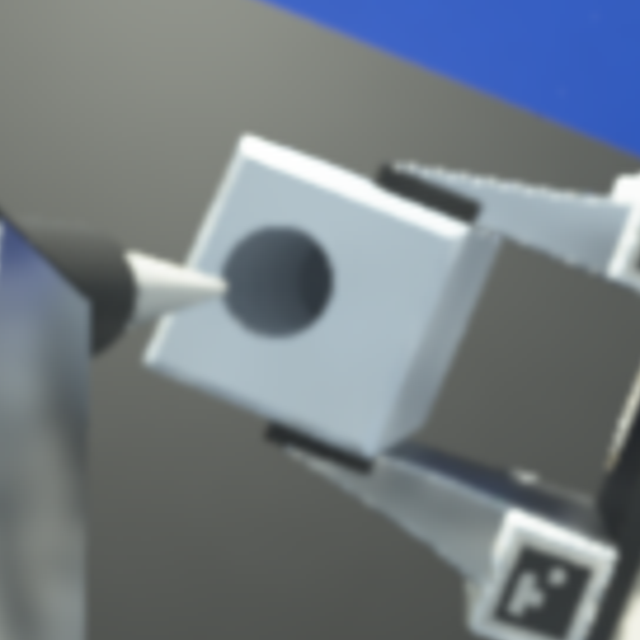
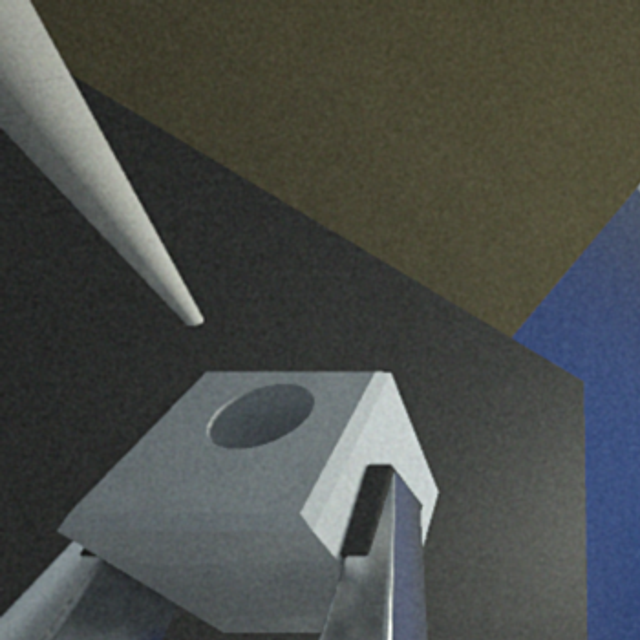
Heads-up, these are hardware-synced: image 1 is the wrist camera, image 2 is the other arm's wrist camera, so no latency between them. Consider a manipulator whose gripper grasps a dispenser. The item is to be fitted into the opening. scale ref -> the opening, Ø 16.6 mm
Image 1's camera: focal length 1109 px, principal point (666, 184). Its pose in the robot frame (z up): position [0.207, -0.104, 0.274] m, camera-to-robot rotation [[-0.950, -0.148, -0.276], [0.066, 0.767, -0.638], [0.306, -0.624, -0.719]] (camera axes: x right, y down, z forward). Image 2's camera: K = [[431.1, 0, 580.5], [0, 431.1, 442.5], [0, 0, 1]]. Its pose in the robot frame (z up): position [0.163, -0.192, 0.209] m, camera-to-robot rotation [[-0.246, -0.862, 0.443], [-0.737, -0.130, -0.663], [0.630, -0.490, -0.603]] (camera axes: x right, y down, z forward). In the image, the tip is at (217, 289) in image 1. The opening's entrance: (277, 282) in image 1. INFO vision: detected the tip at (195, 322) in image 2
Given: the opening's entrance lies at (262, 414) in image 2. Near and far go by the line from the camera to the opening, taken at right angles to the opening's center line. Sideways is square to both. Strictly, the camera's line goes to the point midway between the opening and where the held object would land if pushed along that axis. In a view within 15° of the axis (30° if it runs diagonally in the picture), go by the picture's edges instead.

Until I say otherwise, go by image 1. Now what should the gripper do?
It's lined up and straight, so push it straight in.
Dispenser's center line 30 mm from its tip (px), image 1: (105, 292)
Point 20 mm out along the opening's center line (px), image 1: (225, 282)
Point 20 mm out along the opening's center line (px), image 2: (185, 308)
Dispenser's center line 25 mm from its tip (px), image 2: (40, 110)
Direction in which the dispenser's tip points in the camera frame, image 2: [0.00, 0.69, 0.73]
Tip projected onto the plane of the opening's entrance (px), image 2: (257, 408)
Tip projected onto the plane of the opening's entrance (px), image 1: (262, 288)

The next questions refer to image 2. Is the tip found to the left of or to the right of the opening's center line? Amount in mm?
0.0 mm
